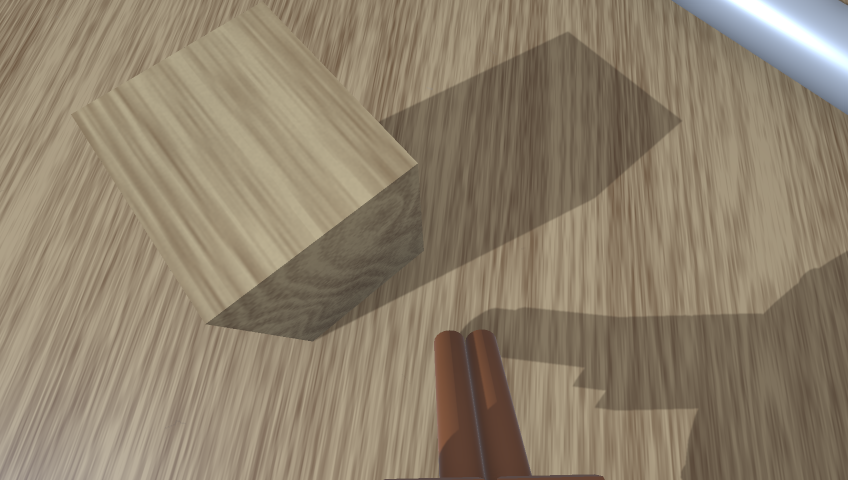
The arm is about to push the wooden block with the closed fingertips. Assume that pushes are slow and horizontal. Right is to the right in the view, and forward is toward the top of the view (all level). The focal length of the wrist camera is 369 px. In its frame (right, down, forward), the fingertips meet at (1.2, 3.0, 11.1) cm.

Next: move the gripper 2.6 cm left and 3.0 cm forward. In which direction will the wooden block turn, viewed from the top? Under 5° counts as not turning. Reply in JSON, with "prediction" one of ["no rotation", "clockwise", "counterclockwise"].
{"prediction": "counterclockwise"}

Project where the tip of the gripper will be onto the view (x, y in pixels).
(380, 243)
